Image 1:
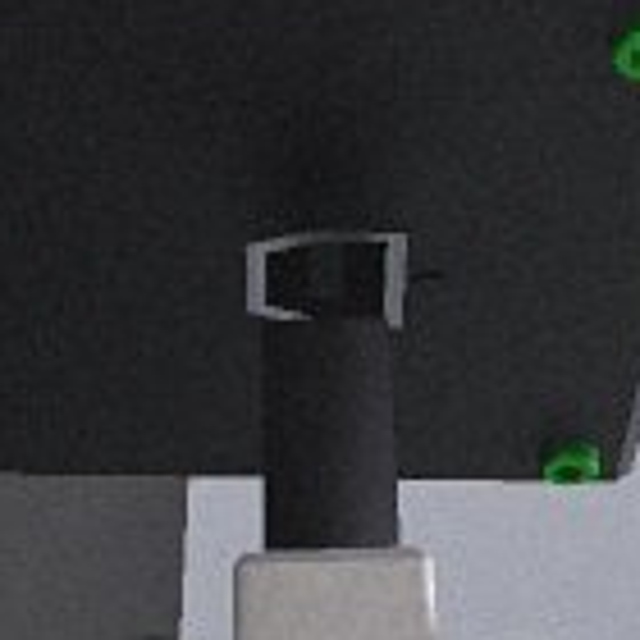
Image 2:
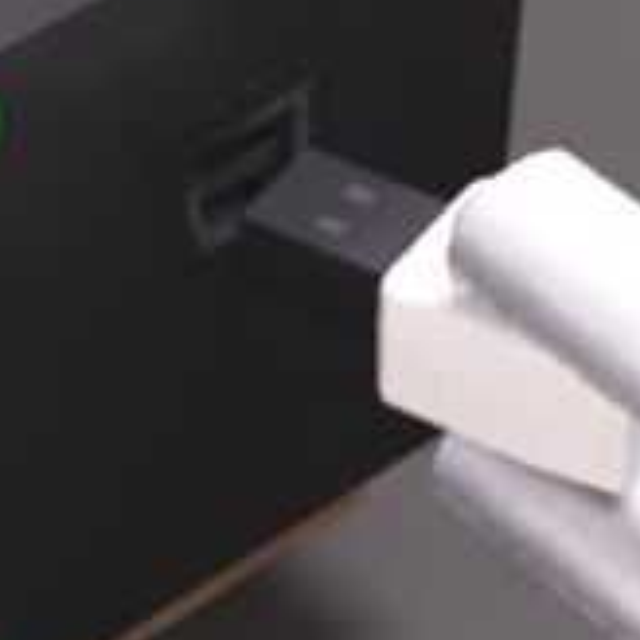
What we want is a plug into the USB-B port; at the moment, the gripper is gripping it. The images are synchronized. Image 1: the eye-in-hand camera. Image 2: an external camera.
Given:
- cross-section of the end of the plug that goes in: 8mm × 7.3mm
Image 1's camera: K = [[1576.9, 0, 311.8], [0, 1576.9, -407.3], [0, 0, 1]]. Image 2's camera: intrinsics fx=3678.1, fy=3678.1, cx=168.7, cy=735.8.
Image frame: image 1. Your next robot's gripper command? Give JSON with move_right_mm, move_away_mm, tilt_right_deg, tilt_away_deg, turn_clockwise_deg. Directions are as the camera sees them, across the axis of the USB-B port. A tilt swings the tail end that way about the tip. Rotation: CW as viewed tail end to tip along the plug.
{"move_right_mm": 0.1, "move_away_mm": 1.9, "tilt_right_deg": -2, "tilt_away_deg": -15, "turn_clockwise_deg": 1}
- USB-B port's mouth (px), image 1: (325, 279)
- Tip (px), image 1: (324, 333)
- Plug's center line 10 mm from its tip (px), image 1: (330, 526)
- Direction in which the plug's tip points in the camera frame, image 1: [-0.03, -0.77, 0.64]
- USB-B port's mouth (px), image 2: (247, 174)
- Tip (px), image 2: (272, 222)
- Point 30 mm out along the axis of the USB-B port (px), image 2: (566, 418)
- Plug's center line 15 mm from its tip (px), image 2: (468, 304)
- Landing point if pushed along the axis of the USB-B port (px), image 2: (226, 187)
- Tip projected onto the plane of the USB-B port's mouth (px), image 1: (324, 262)

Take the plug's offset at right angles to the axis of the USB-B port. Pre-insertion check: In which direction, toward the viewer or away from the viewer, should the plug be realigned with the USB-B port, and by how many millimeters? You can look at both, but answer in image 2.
Away from the viewer, 1.1 mm

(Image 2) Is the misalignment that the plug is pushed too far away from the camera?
No
